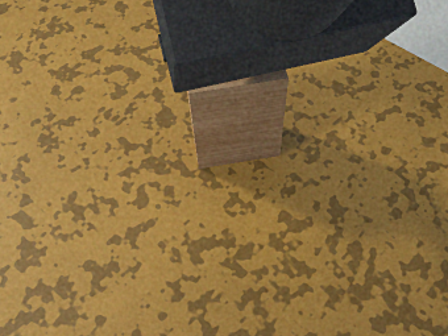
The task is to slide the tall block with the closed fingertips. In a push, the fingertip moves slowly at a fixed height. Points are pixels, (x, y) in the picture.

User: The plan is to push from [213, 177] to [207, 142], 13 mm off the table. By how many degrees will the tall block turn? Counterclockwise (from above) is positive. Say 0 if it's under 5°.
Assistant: -18
